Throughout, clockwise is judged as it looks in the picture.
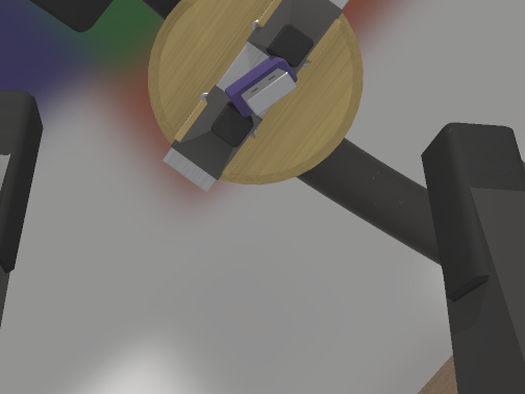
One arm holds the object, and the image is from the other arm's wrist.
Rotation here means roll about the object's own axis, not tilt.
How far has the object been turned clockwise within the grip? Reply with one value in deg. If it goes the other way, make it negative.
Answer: 18.5
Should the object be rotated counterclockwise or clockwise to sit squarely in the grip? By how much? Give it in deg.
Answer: Counterclockwise, 18.5°
